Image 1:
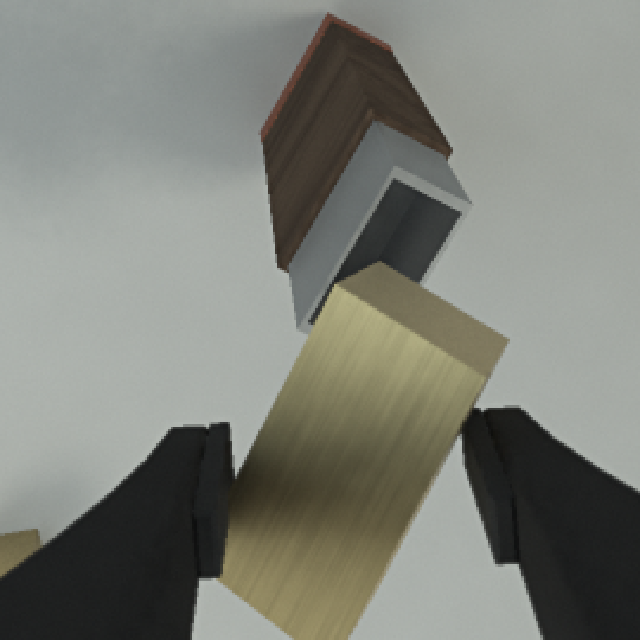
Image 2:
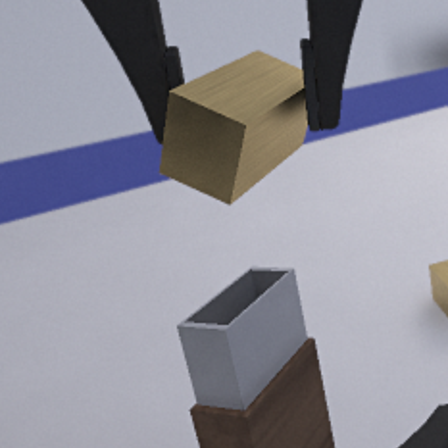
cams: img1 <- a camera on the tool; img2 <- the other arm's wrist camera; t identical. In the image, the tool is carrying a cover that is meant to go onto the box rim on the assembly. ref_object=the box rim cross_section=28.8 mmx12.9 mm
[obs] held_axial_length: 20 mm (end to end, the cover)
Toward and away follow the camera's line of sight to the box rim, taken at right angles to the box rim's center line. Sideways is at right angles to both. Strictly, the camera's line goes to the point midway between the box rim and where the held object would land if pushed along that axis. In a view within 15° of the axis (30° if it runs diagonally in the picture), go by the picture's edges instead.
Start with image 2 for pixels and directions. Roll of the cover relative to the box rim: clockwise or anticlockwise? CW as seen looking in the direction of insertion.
Anticlockwise
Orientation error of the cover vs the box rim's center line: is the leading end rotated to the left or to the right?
Left
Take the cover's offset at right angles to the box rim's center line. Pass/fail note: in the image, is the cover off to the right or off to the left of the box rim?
Off to the right
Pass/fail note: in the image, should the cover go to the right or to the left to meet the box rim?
To the left
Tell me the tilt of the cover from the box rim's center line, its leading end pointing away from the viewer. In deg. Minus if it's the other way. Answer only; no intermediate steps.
22
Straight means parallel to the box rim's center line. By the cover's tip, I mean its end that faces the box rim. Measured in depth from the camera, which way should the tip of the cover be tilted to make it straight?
Toward the camera
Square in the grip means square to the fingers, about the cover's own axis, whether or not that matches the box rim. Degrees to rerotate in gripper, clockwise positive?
-33°
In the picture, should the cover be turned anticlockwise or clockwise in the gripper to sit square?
anticlockwise
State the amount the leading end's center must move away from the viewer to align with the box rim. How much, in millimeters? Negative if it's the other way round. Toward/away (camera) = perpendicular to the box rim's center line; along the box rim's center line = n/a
-2
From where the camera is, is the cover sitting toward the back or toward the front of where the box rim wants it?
back
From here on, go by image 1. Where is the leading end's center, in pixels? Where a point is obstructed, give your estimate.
(379, 421)
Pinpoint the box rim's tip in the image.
(384, 268)
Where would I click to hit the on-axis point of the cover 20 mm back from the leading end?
(333, 472)
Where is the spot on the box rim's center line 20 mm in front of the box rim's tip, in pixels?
(407, 338)
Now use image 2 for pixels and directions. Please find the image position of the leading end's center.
(237, 158)
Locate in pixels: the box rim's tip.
(239, 294)
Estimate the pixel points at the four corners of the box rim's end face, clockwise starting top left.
(176, 325), (251, 266), (294, 268), (225, 329)
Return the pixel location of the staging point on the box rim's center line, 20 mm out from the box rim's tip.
(222, 218)
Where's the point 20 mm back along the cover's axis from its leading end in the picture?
(252, 83)
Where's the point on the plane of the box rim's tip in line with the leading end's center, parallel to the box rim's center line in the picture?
(263, 284)
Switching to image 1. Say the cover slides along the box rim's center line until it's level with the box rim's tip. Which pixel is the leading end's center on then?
(346, 291)
